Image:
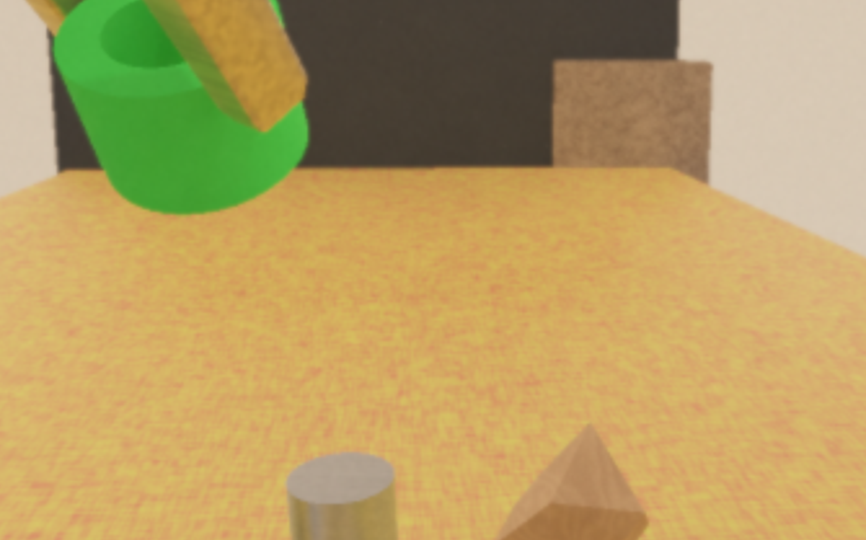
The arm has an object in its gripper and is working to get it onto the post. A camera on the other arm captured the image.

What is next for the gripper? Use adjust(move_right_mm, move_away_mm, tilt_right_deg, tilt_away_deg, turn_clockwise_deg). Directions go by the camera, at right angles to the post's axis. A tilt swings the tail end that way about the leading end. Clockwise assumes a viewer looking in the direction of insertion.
adjust(9.0, -7.0, 9, 29, 0)
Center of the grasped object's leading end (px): [208, 147]
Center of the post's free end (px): [340, 477]
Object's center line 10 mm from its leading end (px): [177, 54]
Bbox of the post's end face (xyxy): [286, 452, 394, 504]
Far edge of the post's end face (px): [336, 453]
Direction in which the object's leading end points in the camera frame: [0.01, 0.68, 0.73]
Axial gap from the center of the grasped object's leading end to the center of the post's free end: 29.7 mm
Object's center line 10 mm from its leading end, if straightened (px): [197, 31]
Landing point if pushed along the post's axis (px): [238, 455]
